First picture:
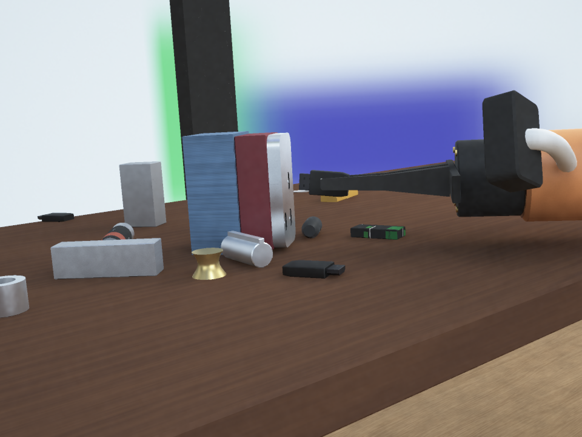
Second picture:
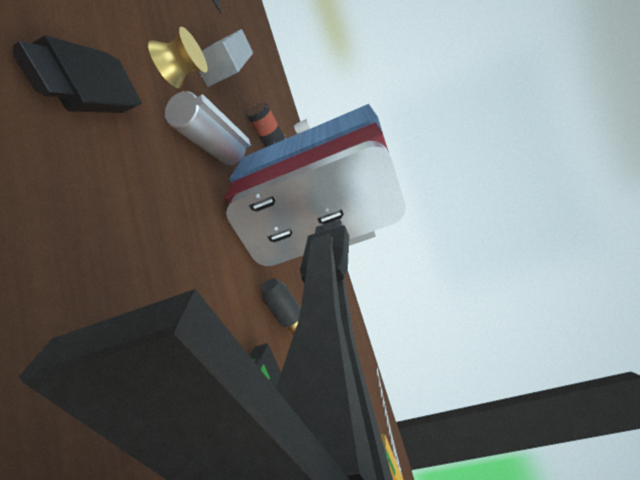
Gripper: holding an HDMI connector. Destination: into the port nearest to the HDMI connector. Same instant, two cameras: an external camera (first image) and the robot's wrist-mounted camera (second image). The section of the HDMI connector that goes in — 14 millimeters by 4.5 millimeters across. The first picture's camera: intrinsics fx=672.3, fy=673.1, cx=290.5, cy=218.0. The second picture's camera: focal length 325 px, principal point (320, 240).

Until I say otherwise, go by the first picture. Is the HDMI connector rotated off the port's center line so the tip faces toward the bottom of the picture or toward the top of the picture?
up

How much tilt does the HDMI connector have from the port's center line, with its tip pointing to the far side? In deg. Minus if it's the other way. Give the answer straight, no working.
-1
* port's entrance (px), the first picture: (288, 180)
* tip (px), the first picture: (299, 181)
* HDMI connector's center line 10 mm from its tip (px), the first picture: (311, 182)
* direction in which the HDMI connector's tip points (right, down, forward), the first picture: [-0.98, -0.08, 0.17]
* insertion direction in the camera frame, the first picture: [-0.98, 0.02, 0.20]
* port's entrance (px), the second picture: (331, 217)
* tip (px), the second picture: (329, 226)
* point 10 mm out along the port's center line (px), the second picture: (331, 226)
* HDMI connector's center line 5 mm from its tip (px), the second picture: (329, 231)
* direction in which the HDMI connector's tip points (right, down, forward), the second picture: [0.10, -0.57, 0.82]
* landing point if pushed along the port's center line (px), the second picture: (329, 217)
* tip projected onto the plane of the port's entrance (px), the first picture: (288, 181)
